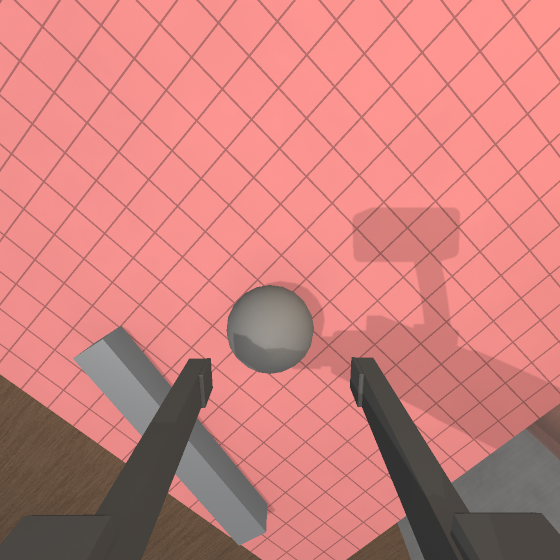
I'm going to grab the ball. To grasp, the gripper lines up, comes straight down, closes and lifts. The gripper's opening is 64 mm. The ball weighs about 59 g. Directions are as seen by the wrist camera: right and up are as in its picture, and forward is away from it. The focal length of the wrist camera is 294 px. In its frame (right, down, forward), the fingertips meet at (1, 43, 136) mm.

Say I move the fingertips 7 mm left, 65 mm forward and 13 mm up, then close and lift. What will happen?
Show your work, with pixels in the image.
Open fingertips: (224, 323) and (317, 322)
Their height above the table: 23 mm
Way in: clear.
The fingers overlap it by 35 mm from their tips.
Width at the pads: 57 mm
Once gripped, the pads press on it head-on.
Weight: about 59 g
Center of mass: (270, 328), 2 mm horizontally from the middle of where it's gripped
The pads can hold that.
Answer: It's held firmly, and lifts cleanly.

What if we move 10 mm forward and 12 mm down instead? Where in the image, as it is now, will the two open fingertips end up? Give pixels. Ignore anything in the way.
(216, 389) and (345, 388)

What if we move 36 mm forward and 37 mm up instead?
(226, 290) and (335, 289)
